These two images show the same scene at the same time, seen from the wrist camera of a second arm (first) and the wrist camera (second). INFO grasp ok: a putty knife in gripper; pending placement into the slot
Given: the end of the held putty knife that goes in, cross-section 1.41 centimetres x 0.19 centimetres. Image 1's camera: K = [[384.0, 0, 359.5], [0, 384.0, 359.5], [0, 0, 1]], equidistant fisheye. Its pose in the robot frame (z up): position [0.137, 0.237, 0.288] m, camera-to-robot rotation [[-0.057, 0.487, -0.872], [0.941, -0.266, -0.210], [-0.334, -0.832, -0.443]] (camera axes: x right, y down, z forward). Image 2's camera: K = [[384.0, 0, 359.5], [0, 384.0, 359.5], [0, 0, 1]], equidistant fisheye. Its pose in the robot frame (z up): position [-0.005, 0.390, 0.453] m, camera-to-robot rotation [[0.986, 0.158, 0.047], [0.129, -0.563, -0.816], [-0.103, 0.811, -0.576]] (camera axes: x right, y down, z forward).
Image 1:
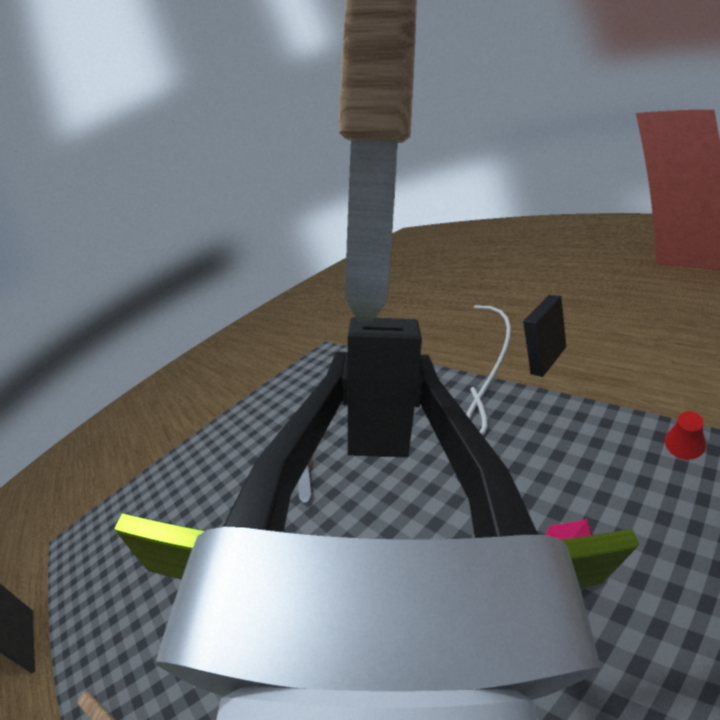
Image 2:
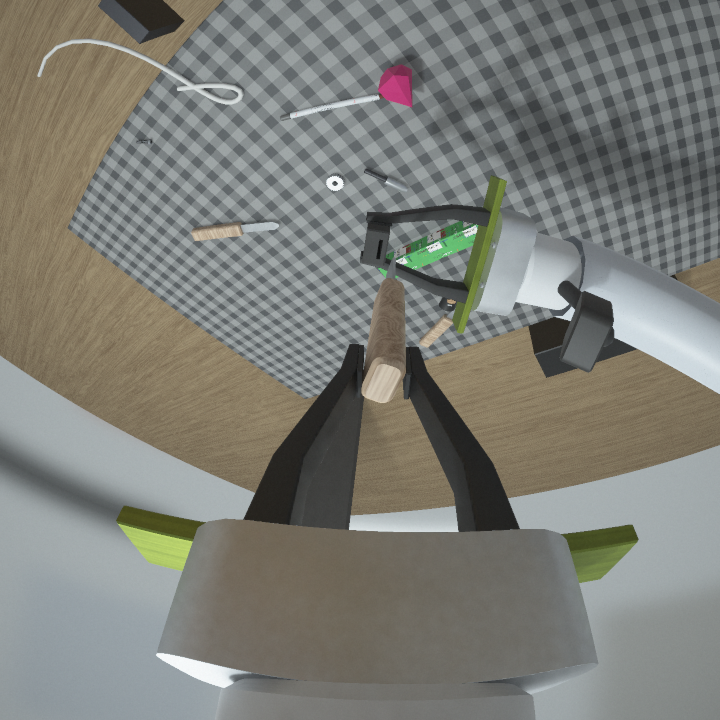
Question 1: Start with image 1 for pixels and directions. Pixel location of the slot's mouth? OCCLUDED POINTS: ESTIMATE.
(383,328)

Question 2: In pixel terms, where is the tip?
(364,322)

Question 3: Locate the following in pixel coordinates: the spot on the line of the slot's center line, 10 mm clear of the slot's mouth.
(384,302)

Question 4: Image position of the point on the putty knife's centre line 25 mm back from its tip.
(368,248)

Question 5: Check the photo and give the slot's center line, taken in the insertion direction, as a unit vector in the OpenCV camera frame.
[-0.02, 0.87, 0.49]

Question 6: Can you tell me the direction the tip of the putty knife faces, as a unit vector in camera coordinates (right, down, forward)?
[-0.05, 0.89, 0.45]

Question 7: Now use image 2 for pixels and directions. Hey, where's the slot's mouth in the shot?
(379,249)

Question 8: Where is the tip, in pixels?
(391,263)

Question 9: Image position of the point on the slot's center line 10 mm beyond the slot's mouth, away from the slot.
(379,253)

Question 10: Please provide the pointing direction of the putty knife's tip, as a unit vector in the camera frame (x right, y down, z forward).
[0.09, -0.53, 0.84]

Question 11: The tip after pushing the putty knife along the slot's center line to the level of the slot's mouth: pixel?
(391,260)

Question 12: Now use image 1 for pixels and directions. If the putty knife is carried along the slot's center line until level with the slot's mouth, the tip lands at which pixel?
(364,339)

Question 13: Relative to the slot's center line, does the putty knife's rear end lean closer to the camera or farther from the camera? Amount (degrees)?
3° farther

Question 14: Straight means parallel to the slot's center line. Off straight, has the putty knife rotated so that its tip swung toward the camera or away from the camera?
Toward the camera

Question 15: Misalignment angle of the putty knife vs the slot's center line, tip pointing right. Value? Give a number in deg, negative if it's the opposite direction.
-1

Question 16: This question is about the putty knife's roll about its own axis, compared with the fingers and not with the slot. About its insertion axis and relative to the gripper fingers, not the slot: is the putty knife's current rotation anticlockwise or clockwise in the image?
clockwise

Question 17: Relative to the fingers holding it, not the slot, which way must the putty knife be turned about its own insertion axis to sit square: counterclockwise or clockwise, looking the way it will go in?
Counterclockwise

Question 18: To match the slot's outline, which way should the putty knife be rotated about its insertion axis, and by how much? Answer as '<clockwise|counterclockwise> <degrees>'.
counterclockwise 11

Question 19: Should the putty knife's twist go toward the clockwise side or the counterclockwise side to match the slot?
counterclockwise

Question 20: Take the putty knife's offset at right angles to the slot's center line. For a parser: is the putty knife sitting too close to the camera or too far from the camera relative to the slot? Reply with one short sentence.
It is too close to the camera.

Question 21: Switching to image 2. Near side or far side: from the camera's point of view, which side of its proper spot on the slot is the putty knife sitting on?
Far side
